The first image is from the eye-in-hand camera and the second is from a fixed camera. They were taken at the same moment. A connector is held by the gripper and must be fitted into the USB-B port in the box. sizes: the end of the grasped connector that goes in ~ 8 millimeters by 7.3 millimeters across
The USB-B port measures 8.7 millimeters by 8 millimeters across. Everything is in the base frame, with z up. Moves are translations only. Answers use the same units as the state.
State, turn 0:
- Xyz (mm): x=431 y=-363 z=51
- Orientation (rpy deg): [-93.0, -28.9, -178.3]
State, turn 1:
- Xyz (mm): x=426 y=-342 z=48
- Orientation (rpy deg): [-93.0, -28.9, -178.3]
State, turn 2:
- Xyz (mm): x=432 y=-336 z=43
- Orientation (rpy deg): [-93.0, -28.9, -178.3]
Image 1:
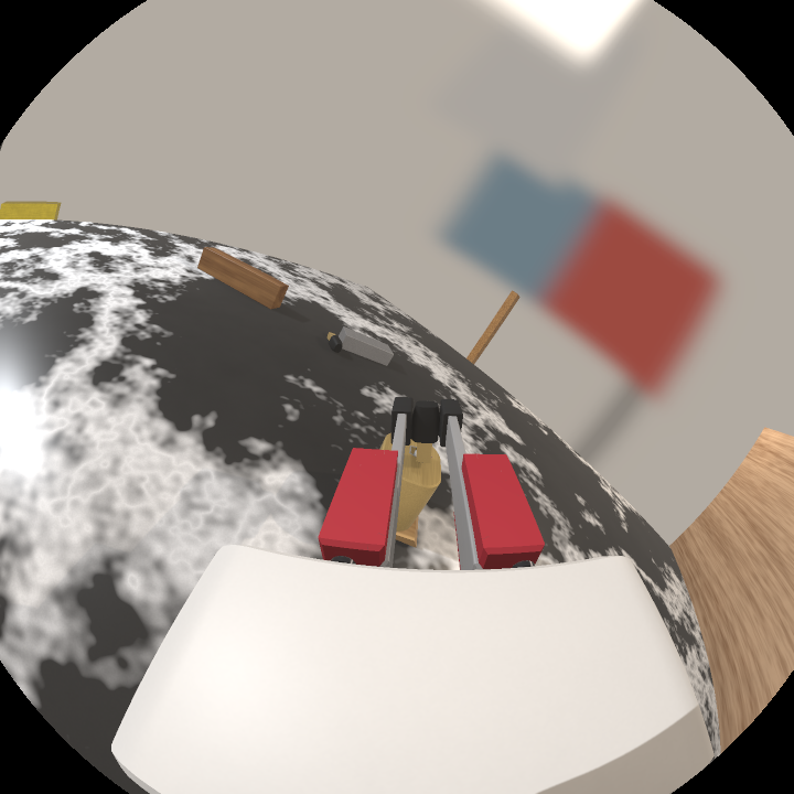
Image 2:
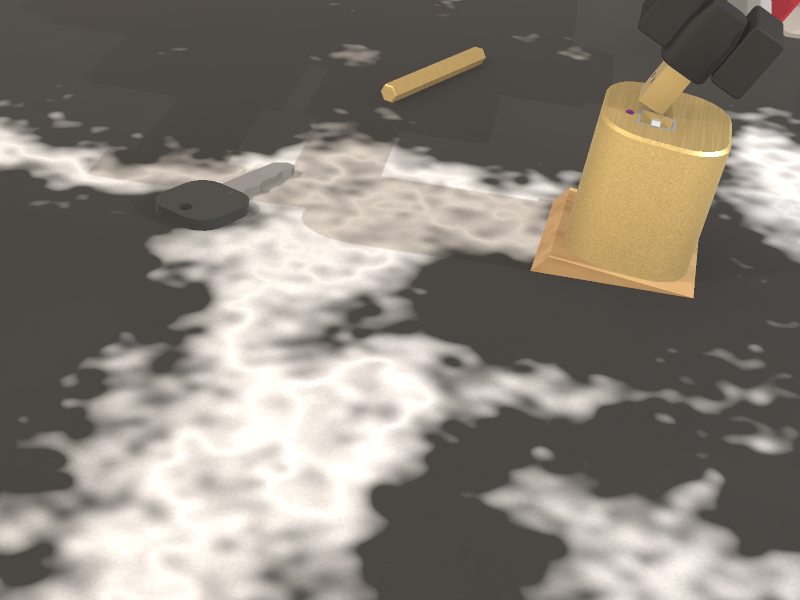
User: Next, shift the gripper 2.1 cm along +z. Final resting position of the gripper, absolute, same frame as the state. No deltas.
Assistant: x=432 y=-336 z=64
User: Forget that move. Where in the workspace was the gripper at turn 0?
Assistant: x=431 y=-363 z=51
